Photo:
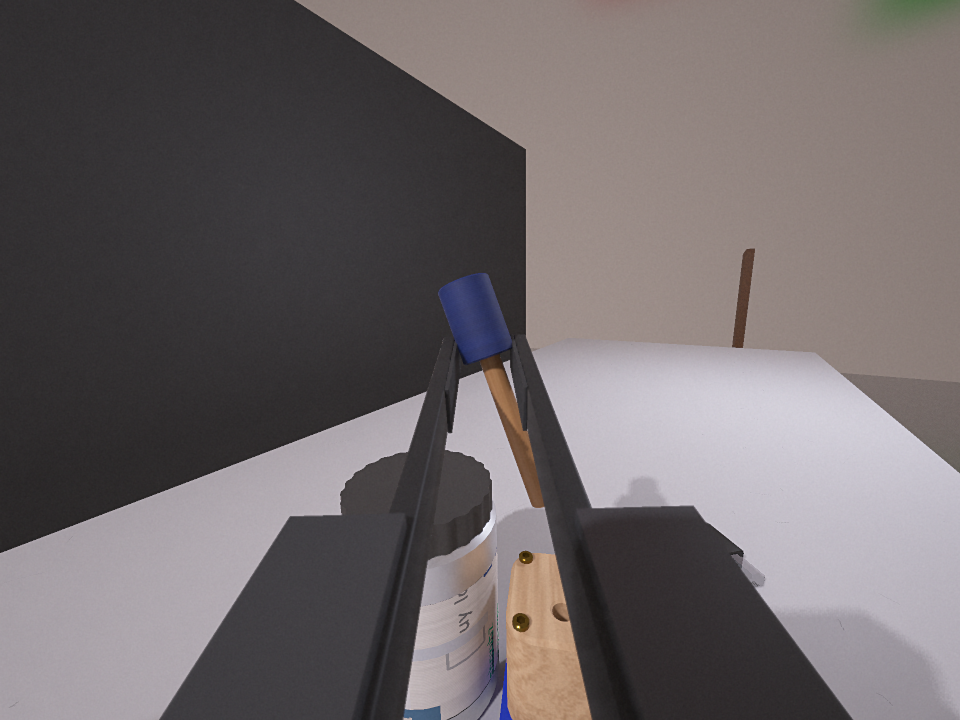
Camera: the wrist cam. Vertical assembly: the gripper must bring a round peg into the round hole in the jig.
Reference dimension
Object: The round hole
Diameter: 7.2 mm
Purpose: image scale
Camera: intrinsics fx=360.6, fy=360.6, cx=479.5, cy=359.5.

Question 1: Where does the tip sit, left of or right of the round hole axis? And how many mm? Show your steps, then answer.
Tip at [542, 503], round hole at [562, 610]
Gap along the axis ≈ 43.0 mm
Pushed straight in, it lands at [541, 618]
Its miss has a component of 21.8 px left
Scale that way ≈ 3.04 px/mm
Offset = 21.8 / 3.04 = 7.2 mm
Answer: 7.2 mm left
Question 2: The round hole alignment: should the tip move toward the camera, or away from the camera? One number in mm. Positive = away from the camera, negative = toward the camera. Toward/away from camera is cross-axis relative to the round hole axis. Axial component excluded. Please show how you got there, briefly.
Tip at [542, 503], round hole at [562, 610]
Gap along the axis ≈ 43.0 mm
Pushed straight in, it lands at [541, 618]
Its miss has a component of 11.3 px toward the camera
Scale that way ≈ 2.59 px/mm
Offset = 11.3 / 2.59 = 4.4 mm
Answer: +4.4
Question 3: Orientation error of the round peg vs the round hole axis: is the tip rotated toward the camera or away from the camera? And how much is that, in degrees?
7 degrees toward
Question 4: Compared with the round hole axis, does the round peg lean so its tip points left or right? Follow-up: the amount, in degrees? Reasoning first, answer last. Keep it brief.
Tip at [542, 503]
50 mm back along its center line: [487, 352]
If it were straight, that would be at [543, 345]
The difference has a component of 58.0 px left
At about 3.37 px/mm, that's 58.0 / 3.37 = 17.2 mm
Its rear end leans asin(17.2 / 50) = 20° that way, so its tip points right
Answer: 20 degrees right
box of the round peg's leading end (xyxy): [533, 498, 550, 508]
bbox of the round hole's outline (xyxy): [552, 601, 573, 619]
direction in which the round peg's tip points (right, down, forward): [0.34, 0.94, 0.02]
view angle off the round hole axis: 44 degrees
